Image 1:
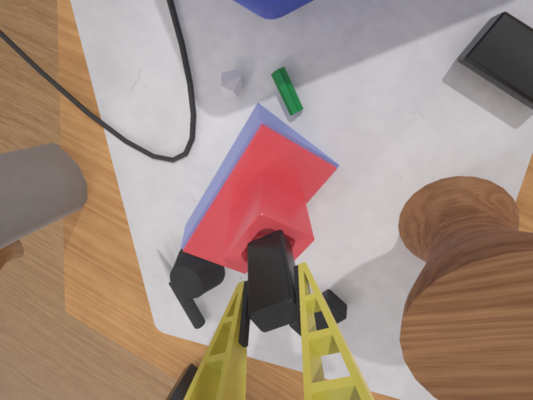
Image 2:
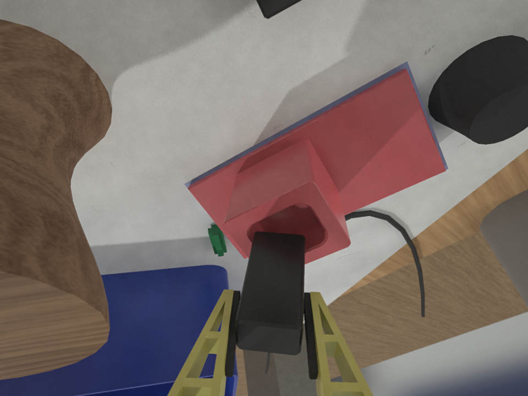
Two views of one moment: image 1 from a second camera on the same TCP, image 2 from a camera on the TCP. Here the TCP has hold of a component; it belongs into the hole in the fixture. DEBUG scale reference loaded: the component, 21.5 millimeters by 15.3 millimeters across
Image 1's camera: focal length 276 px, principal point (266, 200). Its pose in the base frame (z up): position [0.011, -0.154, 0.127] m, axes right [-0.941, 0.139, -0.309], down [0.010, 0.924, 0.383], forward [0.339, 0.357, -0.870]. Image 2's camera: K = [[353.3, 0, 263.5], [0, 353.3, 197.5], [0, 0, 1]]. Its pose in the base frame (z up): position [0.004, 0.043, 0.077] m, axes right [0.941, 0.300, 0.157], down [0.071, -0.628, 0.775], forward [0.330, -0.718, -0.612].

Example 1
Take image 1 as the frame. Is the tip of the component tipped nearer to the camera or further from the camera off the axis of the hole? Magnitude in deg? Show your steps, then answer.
If it were straight, the component would be seen about 46° from end-on
It's seen about 42° from end-on
Its tail end leans 46 - 42 = 4° nearer to the camera, so its tip points further from the camera
Answer: further, 4°

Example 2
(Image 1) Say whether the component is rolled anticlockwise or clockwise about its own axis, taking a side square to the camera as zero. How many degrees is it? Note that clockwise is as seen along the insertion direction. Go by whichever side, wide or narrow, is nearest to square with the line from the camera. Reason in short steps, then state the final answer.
Across its tip, its midline runs from (253, 250) to (285, 237)
Square to the camera, that would run from (251, 246) to (286, 242)
So it's rolled about 21° anticlockwise
Answer: anticlockwise, 21°

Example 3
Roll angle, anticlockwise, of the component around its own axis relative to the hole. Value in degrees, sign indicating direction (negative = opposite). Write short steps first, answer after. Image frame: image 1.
Across its tip, its midline runs from (253, 250) to (285, 237)
Matched to the hole, that would run from (260, 255) to (279, 232)
So it's rolled about 32° clockwise
Answer: -32

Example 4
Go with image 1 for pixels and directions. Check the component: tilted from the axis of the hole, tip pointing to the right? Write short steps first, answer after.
Tip at (269, 244)
30 mm back along its center line: (274, 287)
If it were straight, that would be at (271, 290)
The difference has a component of 2.4 px to the right
At about 2.13 px/mm, that's 2.4 / 2.13 = 1.1 mm
Its tail end leans asin(1.1 / 30) = 2° that way, so its tip points to the left
Answer: no

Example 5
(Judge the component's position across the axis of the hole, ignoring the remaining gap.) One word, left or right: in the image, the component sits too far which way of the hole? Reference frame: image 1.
right

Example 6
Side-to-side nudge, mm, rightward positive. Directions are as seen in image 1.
-0.9 mm

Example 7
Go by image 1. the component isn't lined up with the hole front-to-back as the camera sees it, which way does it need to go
back, away from the camera
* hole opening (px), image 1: (268, 250)
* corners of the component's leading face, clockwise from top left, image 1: (248, 242), (280, 229), (290, 245), (259, 258)
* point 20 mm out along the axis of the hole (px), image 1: (269, 279)
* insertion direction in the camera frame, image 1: [-0.03, -0.59, 0.80]
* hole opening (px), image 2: (287, 235)
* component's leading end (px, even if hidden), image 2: (279, 245)
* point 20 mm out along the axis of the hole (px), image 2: (287, 267)
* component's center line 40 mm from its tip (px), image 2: (269, 325)
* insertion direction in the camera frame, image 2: [0.05, -0.52, 0.85]
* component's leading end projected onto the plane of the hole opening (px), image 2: (279, 244)
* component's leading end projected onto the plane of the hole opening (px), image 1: (269, 243)
